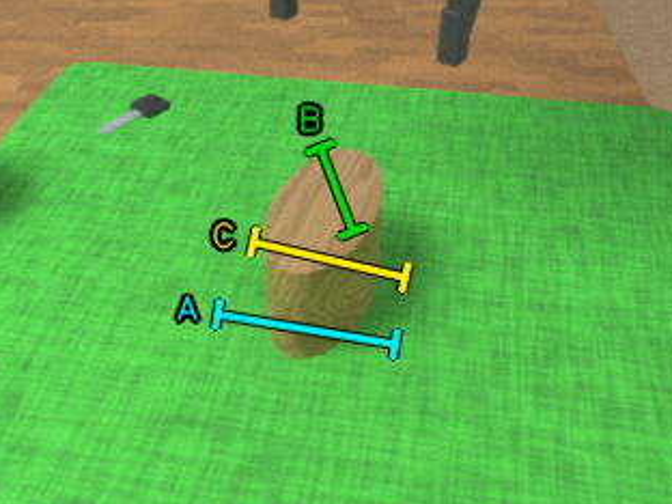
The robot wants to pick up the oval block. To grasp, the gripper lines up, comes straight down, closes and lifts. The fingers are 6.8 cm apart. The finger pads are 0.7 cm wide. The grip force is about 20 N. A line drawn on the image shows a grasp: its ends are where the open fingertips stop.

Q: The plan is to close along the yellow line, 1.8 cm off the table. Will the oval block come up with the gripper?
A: Yes
